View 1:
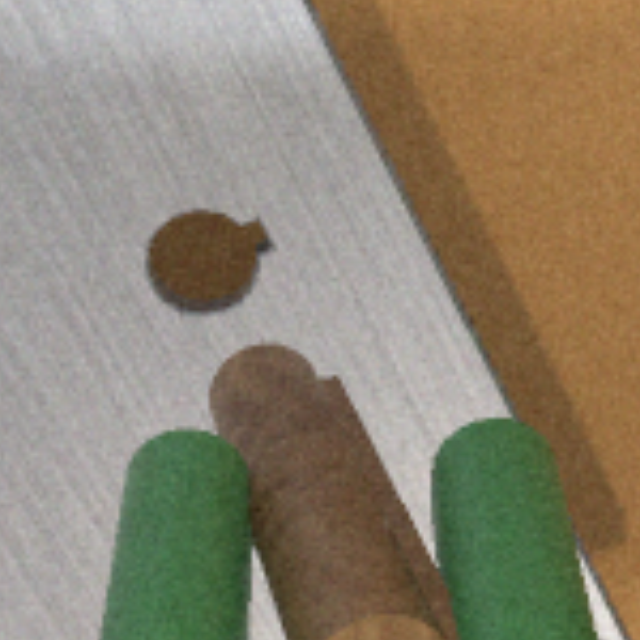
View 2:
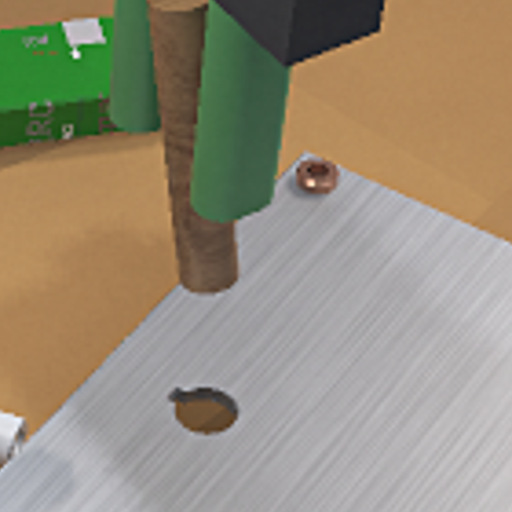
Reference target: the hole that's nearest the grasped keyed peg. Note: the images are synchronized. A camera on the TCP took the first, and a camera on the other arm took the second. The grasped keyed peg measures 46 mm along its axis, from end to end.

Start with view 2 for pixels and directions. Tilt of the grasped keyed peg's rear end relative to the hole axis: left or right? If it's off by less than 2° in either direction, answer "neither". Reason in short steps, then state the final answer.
Tip at [208, 275]
30 mm back along its center line: [191, 97]
If it were straight, that would be at [227, 110]
The difference has a component of 38.1 px left
At about 7.71 px/mm, that's 38.1 / 7.71 = 4.9 mm
Its rear end leans asin(4.9 / 30) = 9° that way, so its tip points right
Answer: left
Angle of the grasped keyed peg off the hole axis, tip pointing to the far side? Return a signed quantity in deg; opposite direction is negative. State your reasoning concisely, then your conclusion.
Tip at [208, 275]
30 mm back along its center line: [191, 97]
If it were straight, that would be at [227, 110]
The difference has a component of 12.6 px to the far side
At about 4.99 px/mm, that's 12.6 / 4.99 = 2.5 mm
Its rear end leans asin(2.5 / 30) = 5° that way, so its tip points to the near side
Answer: -5
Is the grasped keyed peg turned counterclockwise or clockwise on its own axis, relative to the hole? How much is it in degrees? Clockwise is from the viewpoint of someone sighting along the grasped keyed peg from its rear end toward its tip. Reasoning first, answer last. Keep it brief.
Across its tip, its midline runs from [183, 287] to [234, 262]
Matched to the hole, that would run from [192, 292] to [225, 258]
So it's rolled about 24° clockwise
Answer: clockwise, 24°
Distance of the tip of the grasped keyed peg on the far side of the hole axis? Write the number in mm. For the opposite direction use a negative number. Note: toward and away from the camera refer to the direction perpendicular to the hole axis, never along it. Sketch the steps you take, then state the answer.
View 2: tip at [208, 275], hole at [205, 409]
View 1: tip at [265, 397], hole at [202, 263]
Let g be the gap along the axis, d the offset away from view 2's camera, and s the offset to the right in view 2
s ≈ -1.8 mm
In view 2 it looks 18.9 mm out along the axis: 0.67 g + 0.75 d = 18.9
In view 1 it looks 6.0 mm across the axis (right is positive): 0.88 d - 0.47 s = 6.0
Solving: g = 21.7 mm, d = 5.9 mm
Answer: 5.9
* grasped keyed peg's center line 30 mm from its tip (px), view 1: [333, 565]
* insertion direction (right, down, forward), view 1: [0.01, -0.43, 0.90]
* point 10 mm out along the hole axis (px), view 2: [211, 363]
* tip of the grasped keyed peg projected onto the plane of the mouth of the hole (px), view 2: [197, 379]
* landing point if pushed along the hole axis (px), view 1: [270, 285]
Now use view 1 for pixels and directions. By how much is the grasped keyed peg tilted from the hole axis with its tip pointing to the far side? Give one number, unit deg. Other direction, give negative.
6
